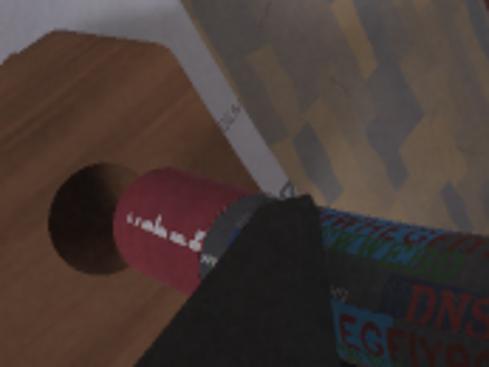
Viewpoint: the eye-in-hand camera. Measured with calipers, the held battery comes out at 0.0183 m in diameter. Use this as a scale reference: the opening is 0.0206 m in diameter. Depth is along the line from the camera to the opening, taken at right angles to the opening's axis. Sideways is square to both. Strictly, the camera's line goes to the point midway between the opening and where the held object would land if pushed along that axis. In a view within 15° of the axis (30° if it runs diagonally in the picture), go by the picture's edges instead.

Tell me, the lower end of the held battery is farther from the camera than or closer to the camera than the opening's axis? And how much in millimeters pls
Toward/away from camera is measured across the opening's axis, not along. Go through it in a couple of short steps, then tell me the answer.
Tip at (163,221), opening at (104,220)
Gap along the axis ≈ 14.1 mm
Pushed straight in, it lands at (116,201)
Its miss has a component of 3.0 px farther from the camera
Scale that way ≈ 5.15 px/mm
Offset = 3.0 / 5.15 = 0.6 mm
=> farther, 0.6 mm
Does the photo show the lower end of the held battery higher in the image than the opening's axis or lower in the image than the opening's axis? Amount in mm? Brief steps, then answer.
Tip at (163,221), opening at (104,220)
Gap along the axis ≈ 14.1 mm
Pushed straight in, it lands at (116,201)
Its miss has a component of 21.8 px up in the image
Scale that way ≈ 5.59 px/mm
Offset = 21.8 / 5.59 = 3.9 mm
=> higher, 3.9 mm
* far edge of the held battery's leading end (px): (206,240)
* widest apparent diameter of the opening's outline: 114 px
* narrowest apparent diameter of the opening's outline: 106 px
